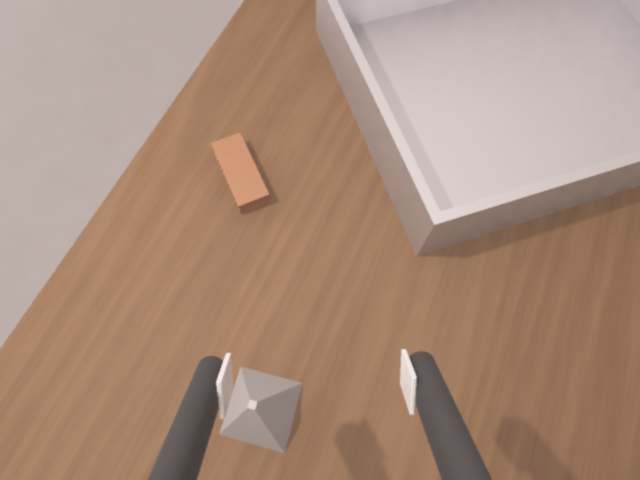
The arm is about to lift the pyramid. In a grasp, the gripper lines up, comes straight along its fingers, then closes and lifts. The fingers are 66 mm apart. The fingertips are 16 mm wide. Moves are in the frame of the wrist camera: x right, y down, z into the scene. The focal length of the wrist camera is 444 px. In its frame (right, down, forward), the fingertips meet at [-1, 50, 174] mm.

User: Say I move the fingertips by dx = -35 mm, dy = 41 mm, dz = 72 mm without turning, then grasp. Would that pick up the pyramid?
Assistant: Yes

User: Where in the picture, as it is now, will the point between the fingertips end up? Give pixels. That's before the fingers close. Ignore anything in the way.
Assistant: [253, 404]

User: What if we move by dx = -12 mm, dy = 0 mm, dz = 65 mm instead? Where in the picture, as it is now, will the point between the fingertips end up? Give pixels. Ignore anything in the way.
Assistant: [294, 333]

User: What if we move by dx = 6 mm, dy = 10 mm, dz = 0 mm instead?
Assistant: [331, 393]

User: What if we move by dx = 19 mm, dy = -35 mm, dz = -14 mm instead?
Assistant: [369, 281]

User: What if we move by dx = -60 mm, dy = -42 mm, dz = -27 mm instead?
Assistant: [134, 265]
